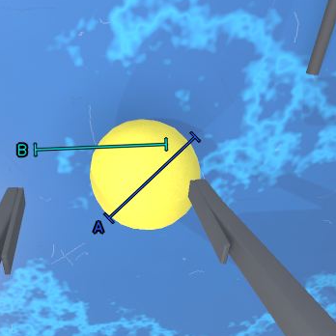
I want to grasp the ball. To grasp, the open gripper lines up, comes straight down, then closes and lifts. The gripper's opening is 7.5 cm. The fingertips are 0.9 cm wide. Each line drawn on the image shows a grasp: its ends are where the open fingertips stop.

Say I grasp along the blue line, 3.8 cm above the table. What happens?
It's held firmly, and lifts cleanly.
